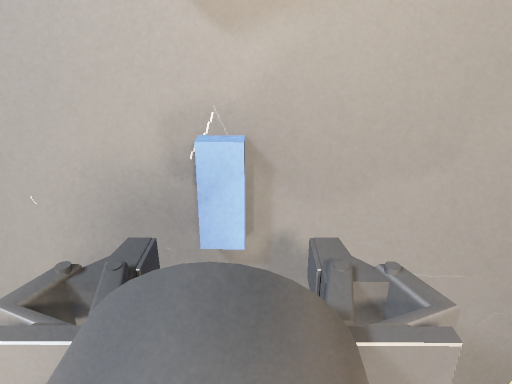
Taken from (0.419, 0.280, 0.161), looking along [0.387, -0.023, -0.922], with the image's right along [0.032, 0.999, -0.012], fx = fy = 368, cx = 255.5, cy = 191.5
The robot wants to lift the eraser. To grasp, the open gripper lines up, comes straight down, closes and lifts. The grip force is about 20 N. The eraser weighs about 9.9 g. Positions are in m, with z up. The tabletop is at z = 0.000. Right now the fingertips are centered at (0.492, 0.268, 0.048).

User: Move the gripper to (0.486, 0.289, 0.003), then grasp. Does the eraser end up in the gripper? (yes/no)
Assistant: no

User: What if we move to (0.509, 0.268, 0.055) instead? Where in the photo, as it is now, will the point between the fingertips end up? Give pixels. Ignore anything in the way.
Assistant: (234, 308)

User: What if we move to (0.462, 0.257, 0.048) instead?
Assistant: (196, 179)

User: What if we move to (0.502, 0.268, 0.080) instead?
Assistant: (227, 345)

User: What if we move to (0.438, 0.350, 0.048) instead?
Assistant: (497, 97)
